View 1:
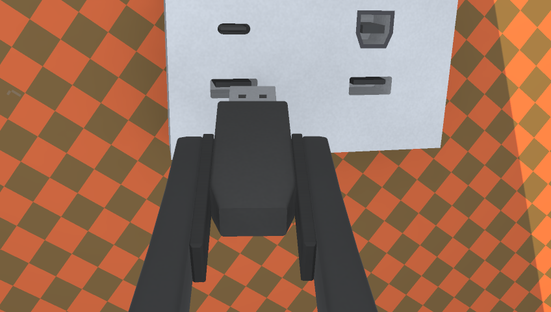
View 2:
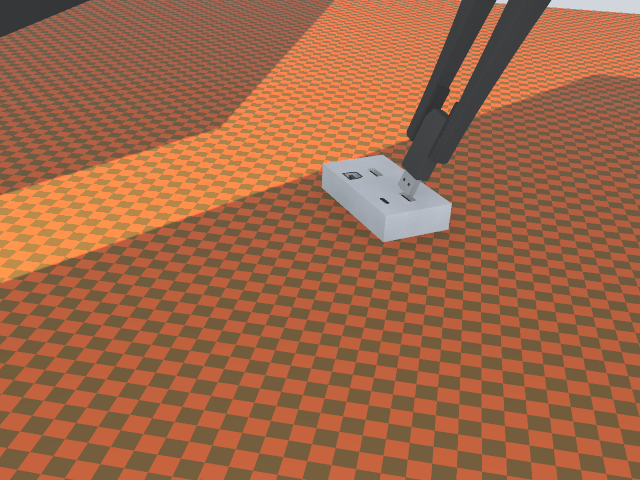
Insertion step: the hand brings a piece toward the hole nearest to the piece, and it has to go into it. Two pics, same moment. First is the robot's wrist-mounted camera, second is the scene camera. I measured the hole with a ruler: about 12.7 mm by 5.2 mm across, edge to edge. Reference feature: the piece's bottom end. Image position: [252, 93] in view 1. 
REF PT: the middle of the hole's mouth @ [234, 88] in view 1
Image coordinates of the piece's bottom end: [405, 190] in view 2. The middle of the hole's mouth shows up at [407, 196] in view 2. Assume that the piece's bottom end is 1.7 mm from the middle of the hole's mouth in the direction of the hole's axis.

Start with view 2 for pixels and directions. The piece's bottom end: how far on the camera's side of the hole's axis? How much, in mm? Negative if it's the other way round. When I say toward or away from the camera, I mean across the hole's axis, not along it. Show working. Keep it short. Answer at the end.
View 2: tip at [405, 190], hole at [407, 196]
View 1: tip at [252, 93], hole at [234, 88]
Let g be the gap along the axis, d the offset away from view 2's camera, and s the offset to the right in view 2
s ≈ -1.8 mm
In view 2 it looks 3.4 mm out along the axis: 0.91 g + 0.41 d = 3.4
In view 1 it looks 3.9 mm out along the axis: 0.24 g + 0.91 d + 0.33 s = 3.9
Solving: g = 1.7 mm, d = 4.5 mm
Final answer: -4.5
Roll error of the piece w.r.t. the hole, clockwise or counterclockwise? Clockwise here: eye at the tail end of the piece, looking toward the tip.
counterclockwise
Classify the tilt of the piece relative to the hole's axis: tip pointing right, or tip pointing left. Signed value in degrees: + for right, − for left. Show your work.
Tip at [405, 190]
50 mm back along its center line: [444, 115]
If it were straight, that would be at [413, 108]
The difference has a component of 31.1 px right
At about 1.81 px/mm, that's 31.1 / 1.81 = 17.2 mm
Its tail end leans asin(17.2 / 50) = 20° that way, so its tip points left
Final answer: -20
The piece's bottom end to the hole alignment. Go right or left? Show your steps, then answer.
Tip at [405, 190], hole at [407, 196]
Gap along the axis ≈ 1.7 mm
Pushed straight in, it lands at [404, 193]
Its miss has a component of 3.1 px left
Scale that way ≈ 1.72 px/mm
Offset = 3.1 / 1.72 = 1.8 mm
Final answer: right
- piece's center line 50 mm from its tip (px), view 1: [253, 220]
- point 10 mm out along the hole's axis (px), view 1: [239, 96]
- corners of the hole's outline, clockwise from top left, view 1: [210, 79], [257, 78], [257, 97], [210, 98]
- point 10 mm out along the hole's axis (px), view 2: [409, 181]
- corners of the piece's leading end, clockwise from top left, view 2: [397, 184], [402, 185], [413, 196], [407, 195]
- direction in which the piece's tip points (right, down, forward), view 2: [-0.38, 0.81, 0.45]
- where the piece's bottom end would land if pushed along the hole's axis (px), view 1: [251, 91]
